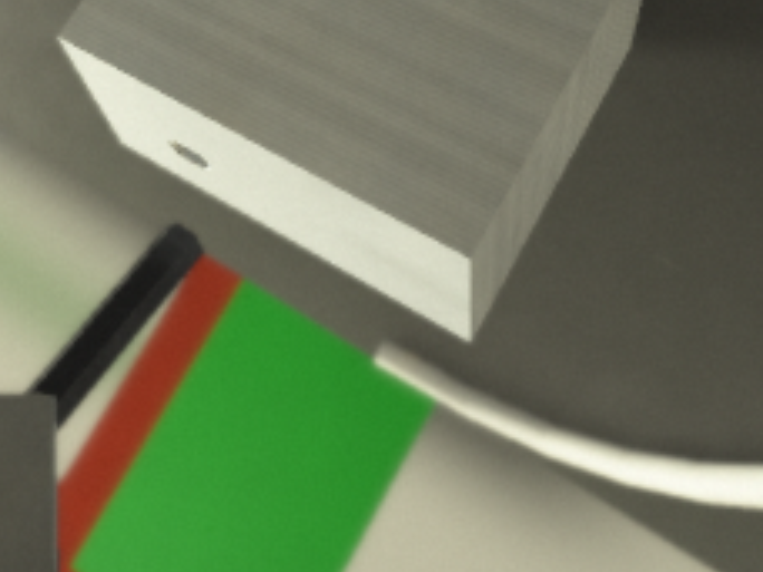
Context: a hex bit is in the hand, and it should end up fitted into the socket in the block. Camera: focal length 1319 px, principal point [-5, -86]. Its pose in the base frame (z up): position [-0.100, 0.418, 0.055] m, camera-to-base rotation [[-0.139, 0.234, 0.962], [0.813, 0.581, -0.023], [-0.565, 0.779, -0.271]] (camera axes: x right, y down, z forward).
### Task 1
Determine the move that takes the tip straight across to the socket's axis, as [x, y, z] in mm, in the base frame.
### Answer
[7.4, -1.7, 0.0]

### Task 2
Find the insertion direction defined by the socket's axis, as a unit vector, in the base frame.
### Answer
[0.00, 0.00, -1.00]

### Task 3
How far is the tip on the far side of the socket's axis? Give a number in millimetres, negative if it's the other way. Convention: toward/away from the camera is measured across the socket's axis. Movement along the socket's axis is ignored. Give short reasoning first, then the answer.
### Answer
Tip at [186, 237], socket at [190, 155]
Gap along the axis ≈ 7.2 mm
Pushed straight in, it lands at [232, 163]
Its miss has a component of 17.1 px to the near side
Scale that way ≈ 2.51 px/mm
Offset = 17.1 / 2.51 = 6.8 mm
=> -6.8

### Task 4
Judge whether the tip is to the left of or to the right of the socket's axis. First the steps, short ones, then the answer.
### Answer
Tip at [186, 237], socket at [190, 155]
Gap along the axis ≈ 7.2 mm
Pushed straight in, it lands at [232, 163]
Its miss has a component of 40.0 px right
Scale that way ≈ 12.14 px/mm
Offset = 40.0 / 12.14 = 3.3 mm
=> right

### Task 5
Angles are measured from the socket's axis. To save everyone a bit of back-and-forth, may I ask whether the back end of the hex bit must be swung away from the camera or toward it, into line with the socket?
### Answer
Away

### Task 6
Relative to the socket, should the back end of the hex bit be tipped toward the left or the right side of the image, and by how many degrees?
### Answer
Toward the right side, 7 degrees

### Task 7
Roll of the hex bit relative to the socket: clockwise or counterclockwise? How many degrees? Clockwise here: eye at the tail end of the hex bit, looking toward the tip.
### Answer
Hard to tell from this view: probably between 14 deg clockwise and 18 deg counterclockwise. A closer look or another angle would help.

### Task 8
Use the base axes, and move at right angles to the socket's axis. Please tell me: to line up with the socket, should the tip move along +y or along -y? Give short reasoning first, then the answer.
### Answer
Move right ≈ -3.3 mm, along [-0.22, 0.98, 0.00]
Move to the far side ≈ 6.8 mm, along [0.98, 0.22, 0.00]
y: -3.3 × 0.98 + 6.8 × 0.22 = -1.7 mm
=> -y

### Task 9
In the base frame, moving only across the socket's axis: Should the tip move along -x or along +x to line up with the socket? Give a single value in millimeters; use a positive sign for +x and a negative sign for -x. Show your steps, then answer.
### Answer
Move right ≈ -3.3 mm, along [-0.22, 0.98, 0.00]
Move to the far side ≈ 6.8 mm, along [0.98, 0.22, 0.00]
x: -3.3 × -0.22 + 6.8 × 0.98 = 7.4 mm
=> 7.4

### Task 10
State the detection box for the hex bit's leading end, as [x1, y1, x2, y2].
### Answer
[168, 220, 205, 254]

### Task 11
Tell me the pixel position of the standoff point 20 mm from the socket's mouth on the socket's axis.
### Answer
[64, 354]
